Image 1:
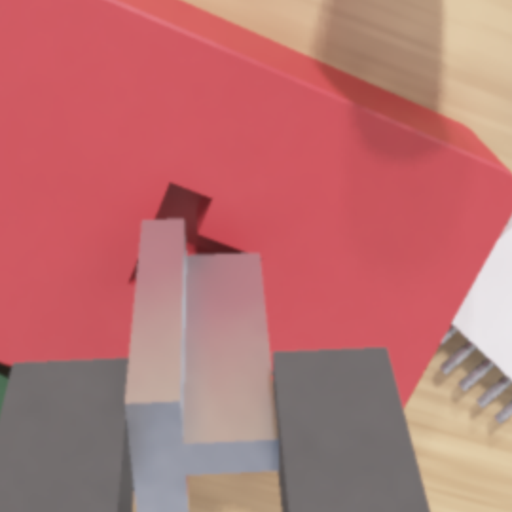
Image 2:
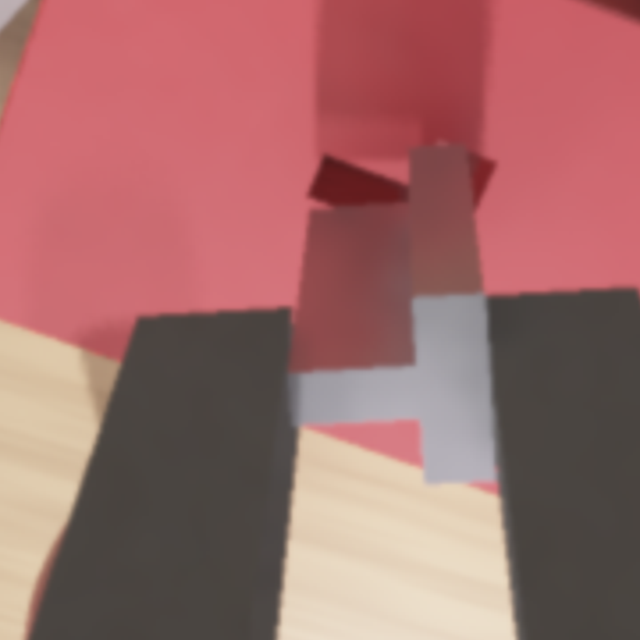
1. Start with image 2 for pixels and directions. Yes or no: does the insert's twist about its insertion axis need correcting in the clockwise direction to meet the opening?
Yes
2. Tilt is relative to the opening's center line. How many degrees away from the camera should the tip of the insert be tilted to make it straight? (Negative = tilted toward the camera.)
-7°
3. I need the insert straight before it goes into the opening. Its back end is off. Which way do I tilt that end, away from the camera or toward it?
Away from the camera.
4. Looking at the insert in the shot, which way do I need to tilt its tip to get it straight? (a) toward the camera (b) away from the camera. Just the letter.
a
